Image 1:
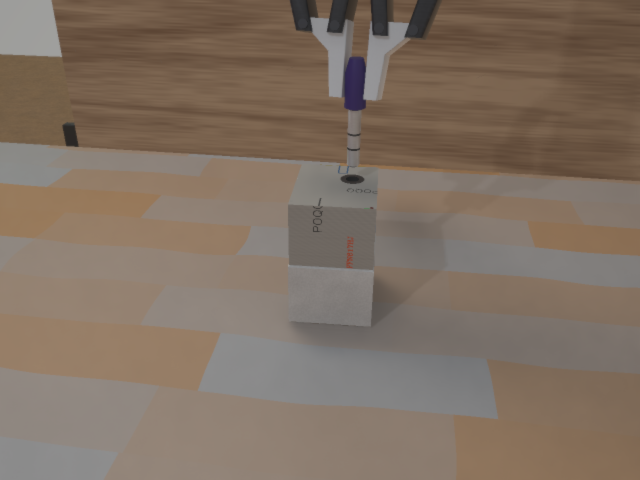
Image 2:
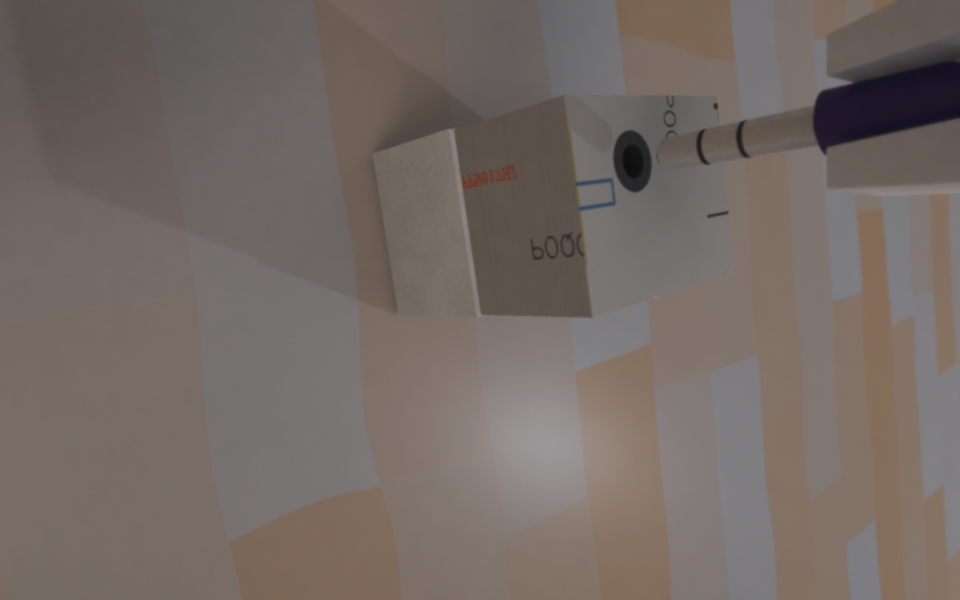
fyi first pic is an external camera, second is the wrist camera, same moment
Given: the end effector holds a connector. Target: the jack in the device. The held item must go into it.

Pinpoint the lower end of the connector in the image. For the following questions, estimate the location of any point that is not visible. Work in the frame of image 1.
(353, 165)
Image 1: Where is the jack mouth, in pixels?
(352, 179)
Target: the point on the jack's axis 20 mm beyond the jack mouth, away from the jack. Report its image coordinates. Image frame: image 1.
(353, 141)
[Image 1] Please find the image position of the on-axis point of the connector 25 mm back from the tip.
(354, 117)
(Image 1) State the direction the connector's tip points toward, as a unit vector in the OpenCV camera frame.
[-0.01, 0.88, 0.48]
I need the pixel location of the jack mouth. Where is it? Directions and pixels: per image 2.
(632, 161)
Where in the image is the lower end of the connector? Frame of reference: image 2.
(663, 155)
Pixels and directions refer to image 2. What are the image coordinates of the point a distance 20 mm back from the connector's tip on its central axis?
(765, 135)
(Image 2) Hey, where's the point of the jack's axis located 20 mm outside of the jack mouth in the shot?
(725, 143)
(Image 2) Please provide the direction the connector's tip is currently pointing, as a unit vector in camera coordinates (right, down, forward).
[-0.65, 0.00, 0.76]
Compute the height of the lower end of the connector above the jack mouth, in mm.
7.2
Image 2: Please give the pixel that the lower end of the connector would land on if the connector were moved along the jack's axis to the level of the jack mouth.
(632, 161)
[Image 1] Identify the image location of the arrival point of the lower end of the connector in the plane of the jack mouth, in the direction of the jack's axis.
(352, 179)
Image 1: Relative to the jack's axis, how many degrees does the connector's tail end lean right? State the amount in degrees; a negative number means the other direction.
0
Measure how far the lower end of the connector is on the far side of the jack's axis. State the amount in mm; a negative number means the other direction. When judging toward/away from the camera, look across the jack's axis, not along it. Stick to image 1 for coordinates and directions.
0.2
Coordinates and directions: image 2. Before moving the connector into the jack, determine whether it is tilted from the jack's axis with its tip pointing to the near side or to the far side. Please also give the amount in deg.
1° to the near side
